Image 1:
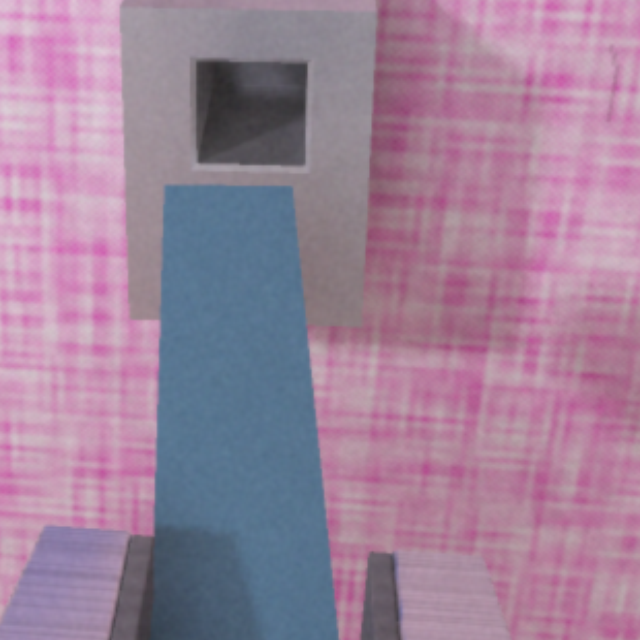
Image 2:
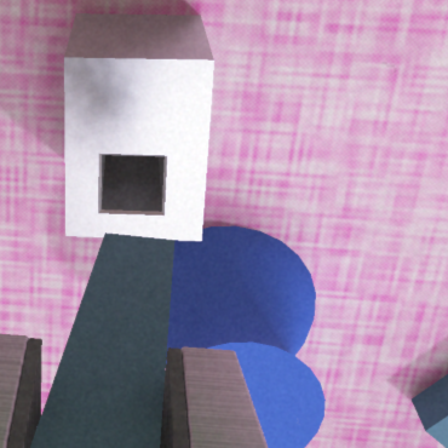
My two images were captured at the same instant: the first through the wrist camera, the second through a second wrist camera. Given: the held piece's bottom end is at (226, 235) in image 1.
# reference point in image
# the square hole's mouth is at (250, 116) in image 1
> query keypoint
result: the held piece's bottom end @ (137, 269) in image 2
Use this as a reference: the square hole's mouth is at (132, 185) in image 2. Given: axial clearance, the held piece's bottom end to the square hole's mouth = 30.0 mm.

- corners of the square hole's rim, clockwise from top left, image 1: (195, 62), (307, 64), (304, 168), (196, 165)
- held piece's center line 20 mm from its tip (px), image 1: (231, 394)
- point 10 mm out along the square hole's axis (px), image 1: (246, 150)
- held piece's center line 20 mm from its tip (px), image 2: (127, 321)
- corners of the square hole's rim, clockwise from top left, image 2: (101, 156), (164, 158), (162, 213), (101, 211)
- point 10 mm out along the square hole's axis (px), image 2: (132, 209)
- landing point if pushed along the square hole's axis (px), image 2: (136, 184)
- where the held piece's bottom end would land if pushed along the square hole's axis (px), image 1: (242, 118)
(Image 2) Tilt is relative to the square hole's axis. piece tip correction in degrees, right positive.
-4
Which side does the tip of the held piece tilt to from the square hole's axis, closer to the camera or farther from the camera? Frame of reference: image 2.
farther
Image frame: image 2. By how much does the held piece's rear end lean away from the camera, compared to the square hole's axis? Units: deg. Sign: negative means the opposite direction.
-13
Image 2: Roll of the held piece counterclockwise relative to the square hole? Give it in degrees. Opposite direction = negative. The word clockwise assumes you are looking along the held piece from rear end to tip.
-2
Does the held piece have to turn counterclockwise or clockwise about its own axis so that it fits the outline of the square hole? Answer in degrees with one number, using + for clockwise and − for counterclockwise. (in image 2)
-2
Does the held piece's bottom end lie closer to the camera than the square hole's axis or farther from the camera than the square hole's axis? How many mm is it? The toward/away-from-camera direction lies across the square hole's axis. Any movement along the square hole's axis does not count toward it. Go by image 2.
0.2 mm closer
